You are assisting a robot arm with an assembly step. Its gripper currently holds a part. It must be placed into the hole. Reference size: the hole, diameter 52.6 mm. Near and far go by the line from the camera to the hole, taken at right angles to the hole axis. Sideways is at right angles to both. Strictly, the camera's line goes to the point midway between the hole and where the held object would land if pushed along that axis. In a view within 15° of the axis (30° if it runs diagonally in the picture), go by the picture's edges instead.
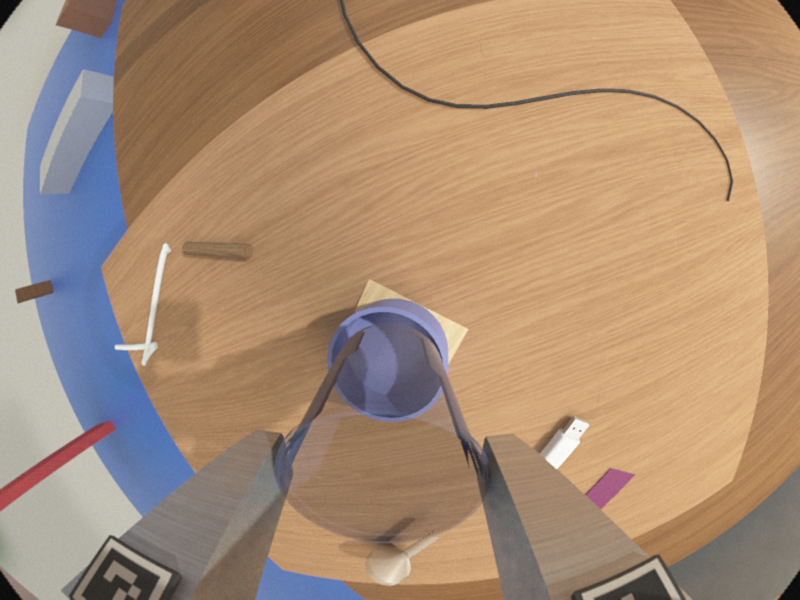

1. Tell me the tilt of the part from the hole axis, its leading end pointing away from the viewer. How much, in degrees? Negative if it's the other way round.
-2
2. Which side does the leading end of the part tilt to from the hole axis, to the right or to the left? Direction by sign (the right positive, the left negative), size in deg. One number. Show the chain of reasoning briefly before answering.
Leading end at [389, 373]
50 mm back along its center line: [382, 468]
If it were straight, that would be at [350, 449]
The difference has a component of 37.6 px to the right
At about 4.05 px/mm, that's 37.6 / 4.05 = 9.3 mm
Its rear end leans asin(9.3 / 50) = 11° that way, so its leading end points to the left
Answer: -11
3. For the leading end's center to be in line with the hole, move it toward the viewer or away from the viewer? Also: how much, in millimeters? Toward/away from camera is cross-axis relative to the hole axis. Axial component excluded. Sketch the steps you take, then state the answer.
Leading end at [389, 373], hole at [385, 368]
Gap along the axis ≈ 17.8 mm
Pushed straight in, it lands at [396, 358]
Its miss has a component of 13.9 px toward the viewer
Scale that way ≈ 2.03 px/mm
Offset = 13.9 / 2.03 = 6.8 mm
Answer: 6.8 mm away
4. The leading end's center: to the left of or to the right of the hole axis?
Right
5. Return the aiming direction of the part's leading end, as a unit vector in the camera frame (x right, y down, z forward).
[0.00, -0.26, 0.97]
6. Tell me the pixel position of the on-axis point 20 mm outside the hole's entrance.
[375, 386]
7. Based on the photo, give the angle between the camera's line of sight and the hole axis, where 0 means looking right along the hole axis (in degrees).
25
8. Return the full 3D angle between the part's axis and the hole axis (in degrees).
11
